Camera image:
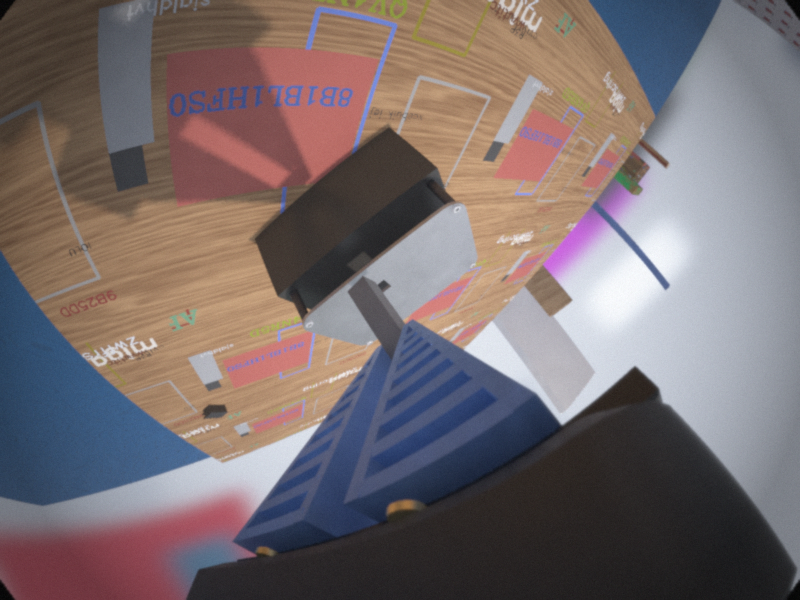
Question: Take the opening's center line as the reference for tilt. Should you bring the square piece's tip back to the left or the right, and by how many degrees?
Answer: The right, 2°

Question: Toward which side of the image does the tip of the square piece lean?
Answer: Left

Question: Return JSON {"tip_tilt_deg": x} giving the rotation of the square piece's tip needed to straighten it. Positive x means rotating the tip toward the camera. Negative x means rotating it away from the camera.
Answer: {"tip_tilt_deg": 5}

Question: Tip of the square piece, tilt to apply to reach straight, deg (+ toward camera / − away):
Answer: 5°

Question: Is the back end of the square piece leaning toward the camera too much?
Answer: Yes

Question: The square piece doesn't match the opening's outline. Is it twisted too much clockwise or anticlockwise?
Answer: anticlockwise

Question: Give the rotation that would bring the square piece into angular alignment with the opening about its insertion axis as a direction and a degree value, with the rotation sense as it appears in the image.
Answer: clockwise 8 deg

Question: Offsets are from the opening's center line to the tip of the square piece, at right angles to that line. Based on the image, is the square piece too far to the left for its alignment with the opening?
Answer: Yes

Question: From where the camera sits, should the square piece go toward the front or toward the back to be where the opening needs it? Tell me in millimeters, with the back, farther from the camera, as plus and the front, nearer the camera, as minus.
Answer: +24.2 mm
